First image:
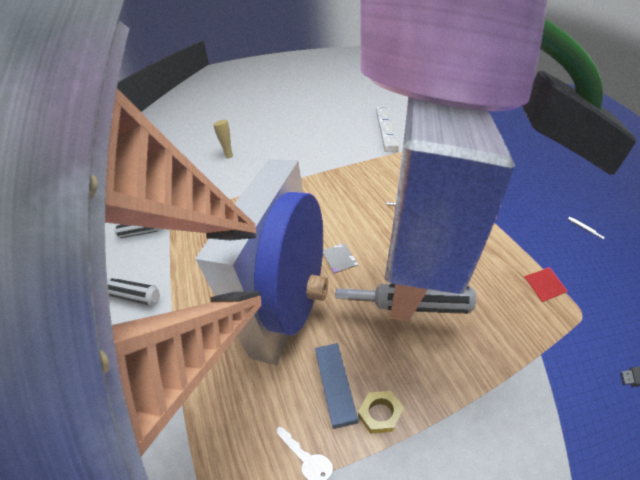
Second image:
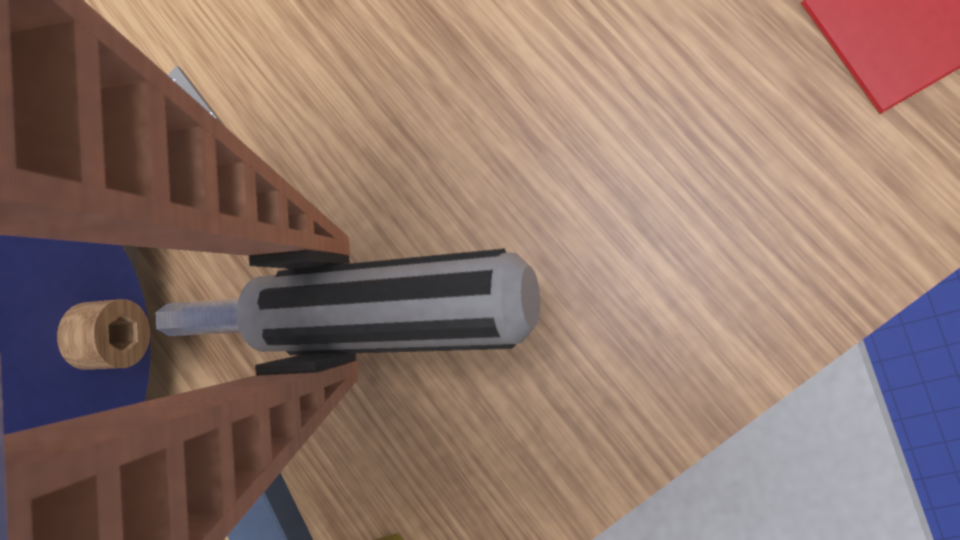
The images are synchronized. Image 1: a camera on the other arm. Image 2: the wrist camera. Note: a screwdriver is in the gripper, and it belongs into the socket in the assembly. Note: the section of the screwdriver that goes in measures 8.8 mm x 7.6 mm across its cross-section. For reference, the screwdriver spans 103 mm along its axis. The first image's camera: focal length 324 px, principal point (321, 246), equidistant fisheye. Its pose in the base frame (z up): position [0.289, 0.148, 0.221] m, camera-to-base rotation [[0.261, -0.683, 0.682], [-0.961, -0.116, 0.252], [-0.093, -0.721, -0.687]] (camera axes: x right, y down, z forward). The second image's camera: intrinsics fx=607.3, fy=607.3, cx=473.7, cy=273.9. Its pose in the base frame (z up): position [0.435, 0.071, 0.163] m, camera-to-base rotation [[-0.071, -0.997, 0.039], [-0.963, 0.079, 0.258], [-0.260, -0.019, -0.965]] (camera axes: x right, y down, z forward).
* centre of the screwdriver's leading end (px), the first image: (336, 293)
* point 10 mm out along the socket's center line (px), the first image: (338, 291)
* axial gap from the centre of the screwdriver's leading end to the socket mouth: 7.6 mm
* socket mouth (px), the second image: (123, 333)
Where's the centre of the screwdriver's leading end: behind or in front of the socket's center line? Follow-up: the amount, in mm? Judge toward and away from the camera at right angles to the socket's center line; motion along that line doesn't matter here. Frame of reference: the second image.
behind, 6.9 mm
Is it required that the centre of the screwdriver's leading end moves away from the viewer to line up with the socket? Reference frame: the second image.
no
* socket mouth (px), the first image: (325, 289)
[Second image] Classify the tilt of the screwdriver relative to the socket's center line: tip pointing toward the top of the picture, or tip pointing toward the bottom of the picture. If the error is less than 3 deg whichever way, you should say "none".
none
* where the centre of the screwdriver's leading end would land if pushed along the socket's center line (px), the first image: (326, 292)
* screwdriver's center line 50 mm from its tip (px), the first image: (402, 297)
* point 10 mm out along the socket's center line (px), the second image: (154, 331)
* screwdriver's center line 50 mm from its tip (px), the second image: (317, 310)
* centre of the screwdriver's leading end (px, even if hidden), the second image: (166, 319)
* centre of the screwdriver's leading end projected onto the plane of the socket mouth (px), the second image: (143, 321)
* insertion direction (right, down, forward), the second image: [-0.96, 0.08, 0.26]
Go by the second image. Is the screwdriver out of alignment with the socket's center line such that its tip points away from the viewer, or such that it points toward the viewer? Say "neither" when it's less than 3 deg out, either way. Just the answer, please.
away
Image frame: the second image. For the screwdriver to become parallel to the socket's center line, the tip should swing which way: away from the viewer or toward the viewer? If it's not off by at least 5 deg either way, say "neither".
toward
